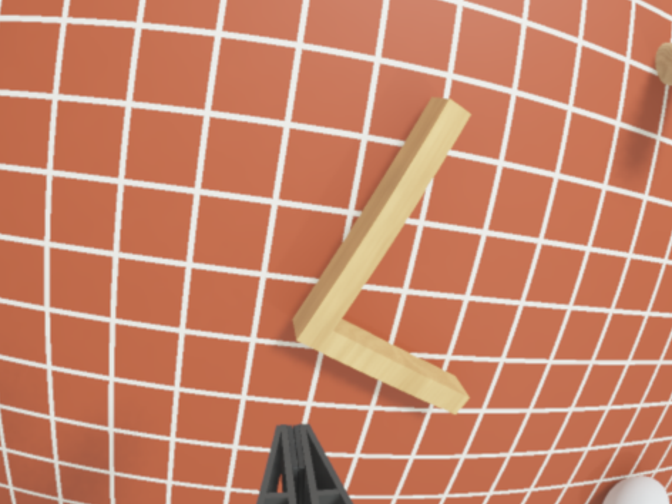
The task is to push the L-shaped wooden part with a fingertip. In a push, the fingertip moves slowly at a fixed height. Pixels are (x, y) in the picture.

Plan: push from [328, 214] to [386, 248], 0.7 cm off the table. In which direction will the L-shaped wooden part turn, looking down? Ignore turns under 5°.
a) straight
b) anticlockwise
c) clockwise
c
